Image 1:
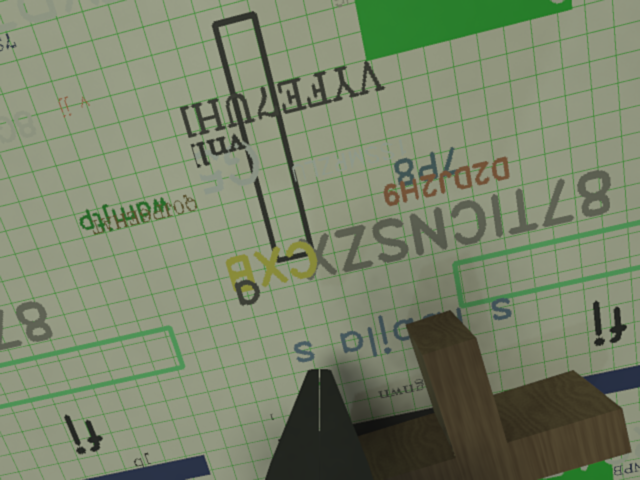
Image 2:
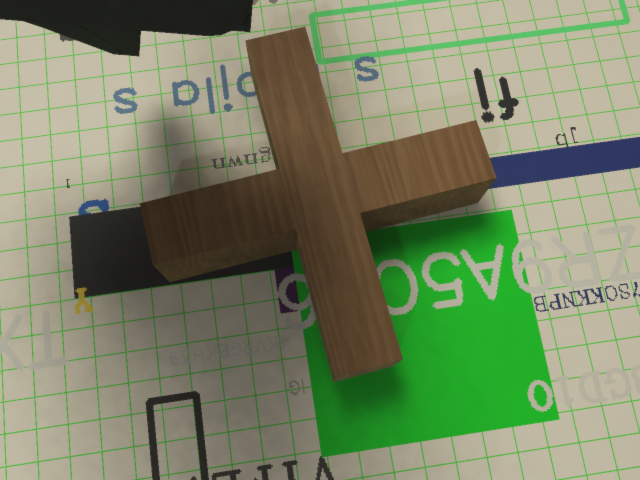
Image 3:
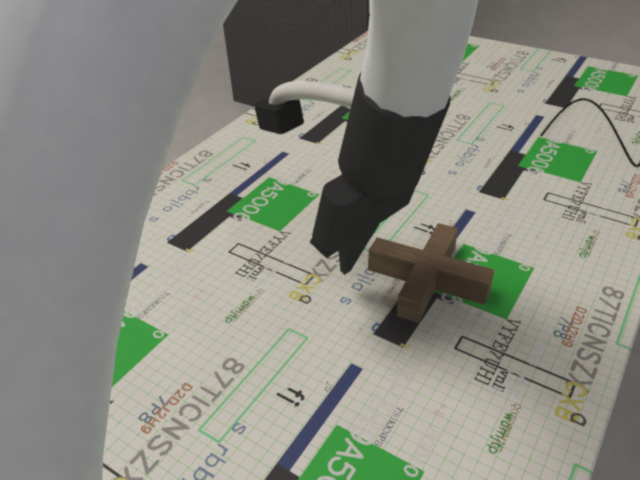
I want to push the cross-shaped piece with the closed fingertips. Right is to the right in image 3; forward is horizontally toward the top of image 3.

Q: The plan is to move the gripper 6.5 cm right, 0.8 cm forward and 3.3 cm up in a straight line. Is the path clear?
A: Yes
